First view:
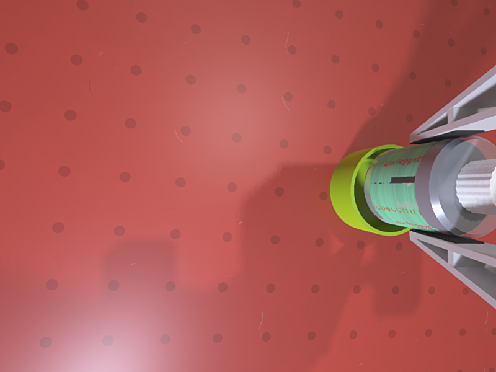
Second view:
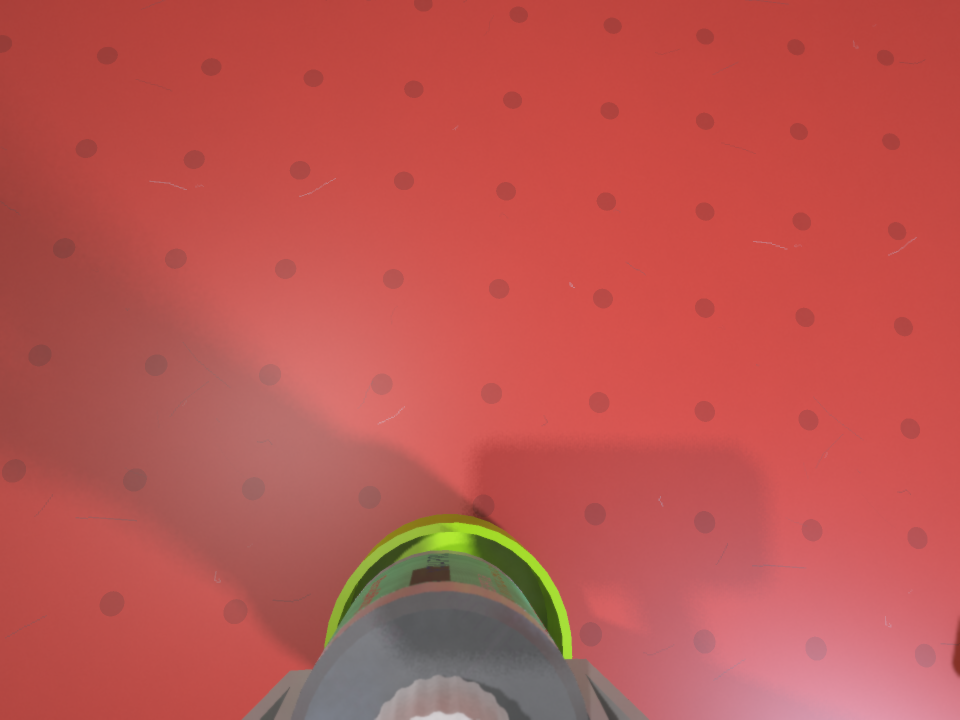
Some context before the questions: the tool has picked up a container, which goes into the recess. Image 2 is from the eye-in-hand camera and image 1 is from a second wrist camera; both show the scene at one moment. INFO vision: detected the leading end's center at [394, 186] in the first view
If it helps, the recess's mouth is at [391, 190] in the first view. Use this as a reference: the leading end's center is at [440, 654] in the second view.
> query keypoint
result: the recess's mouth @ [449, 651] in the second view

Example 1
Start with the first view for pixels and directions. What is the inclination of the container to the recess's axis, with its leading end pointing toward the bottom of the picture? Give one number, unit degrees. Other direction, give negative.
0
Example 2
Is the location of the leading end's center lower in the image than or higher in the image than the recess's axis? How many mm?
2.1 mm higher
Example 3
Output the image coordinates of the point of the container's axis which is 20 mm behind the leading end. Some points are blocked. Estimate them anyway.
[424, 186]
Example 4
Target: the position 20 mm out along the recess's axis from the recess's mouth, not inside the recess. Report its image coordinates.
[421, 190]
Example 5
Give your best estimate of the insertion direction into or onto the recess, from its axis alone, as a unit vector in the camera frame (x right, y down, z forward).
[-0.20, 0.00, 0.98]
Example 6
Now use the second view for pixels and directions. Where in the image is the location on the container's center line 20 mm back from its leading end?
[440, 690]
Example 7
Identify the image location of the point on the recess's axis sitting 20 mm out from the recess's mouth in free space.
[451, 686]
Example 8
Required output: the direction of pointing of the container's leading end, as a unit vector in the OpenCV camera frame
[-0.06, 0.18, 0.98]
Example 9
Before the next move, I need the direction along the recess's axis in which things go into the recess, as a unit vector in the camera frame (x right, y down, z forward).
[-0.06, 0.18, 0.98]
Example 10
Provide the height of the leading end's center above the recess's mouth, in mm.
2.1
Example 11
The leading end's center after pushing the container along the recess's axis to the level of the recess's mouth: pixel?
[440, 650]
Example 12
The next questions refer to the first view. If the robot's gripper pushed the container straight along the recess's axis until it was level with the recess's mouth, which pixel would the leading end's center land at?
[391, 186]
